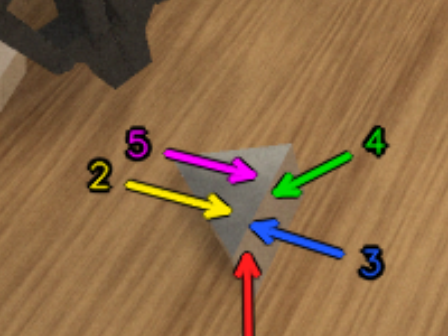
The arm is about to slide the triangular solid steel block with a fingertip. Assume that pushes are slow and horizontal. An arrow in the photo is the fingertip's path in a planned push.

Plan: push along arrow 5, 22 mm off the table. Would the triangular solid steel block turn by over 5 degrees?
Yes
